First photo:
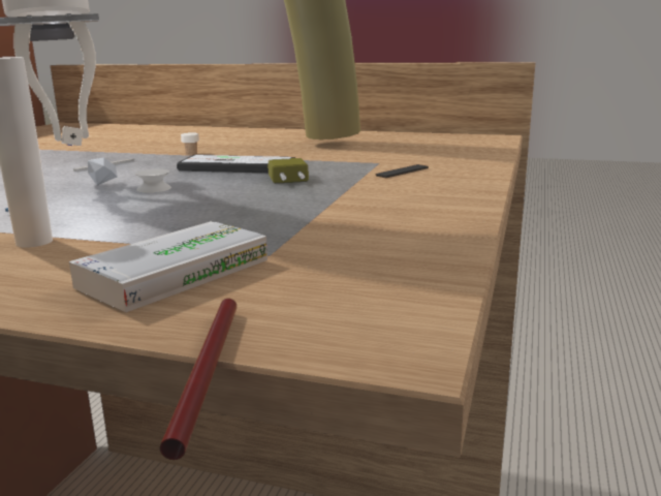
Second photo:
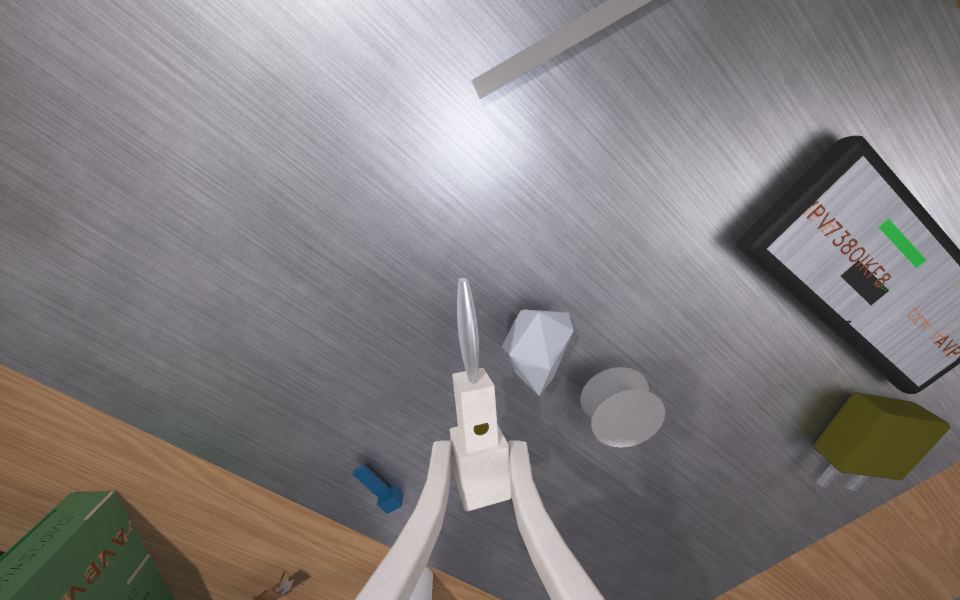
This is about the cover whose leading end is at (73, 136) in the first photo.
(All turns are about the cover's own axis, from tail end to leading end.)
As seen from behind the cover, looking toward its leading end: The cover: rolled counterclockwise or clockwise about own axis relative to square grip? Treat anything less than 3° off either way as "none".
Counterclockwise
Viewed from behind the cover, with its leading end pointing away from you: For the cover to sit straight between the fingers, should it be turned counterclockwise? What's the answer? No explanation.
No
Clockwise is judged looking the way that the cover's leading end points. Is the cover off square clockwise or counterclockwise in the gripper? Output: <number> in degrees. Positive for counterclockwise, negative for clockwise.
+15
